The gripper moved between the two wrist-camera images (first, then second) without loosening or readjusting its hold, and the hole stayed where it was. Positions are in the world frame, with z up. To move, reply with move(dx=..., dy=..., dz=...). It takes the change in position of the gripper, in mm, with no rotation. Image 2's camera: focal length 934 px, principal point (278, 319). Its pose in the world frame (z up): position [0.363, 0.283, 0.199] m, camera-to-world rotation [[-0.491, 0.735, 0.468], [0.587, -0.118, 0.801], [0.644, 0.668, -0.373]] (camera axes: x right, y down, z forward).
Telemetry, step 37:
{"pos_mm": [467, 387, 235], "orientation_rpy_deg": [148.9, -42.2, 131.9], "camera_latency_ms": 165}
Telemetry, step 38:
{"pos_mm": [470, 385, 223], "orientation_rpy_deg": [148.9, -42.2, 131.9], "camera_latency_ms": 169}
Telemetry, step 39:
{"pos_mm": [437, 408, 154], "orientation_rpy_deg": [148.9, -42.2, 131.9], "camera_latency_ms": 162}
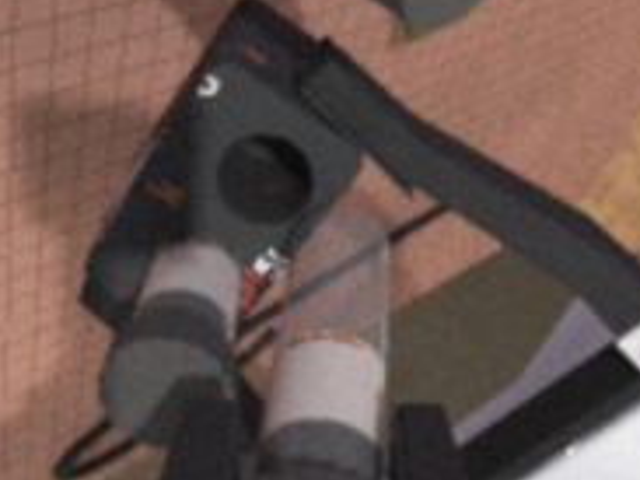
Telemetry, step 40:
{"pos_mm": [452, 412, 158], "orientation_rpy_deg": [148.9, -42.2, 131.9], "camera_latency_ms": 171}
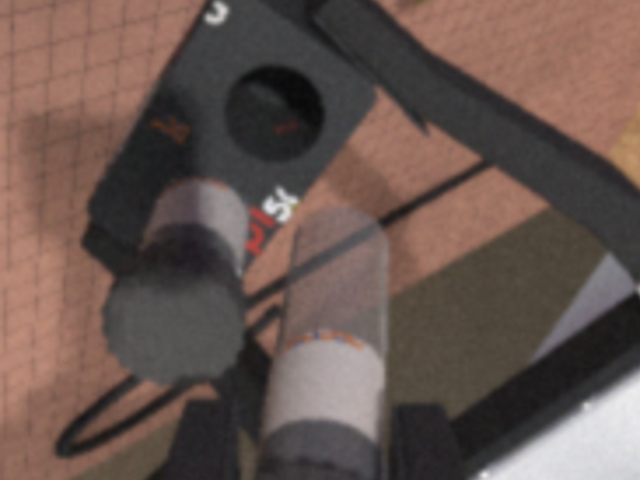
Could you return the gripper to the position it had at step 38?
move(dx=18, dy=-27, dz=65)
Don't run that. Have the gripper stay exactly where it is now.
move(dx=0, dy=0, dz=0)
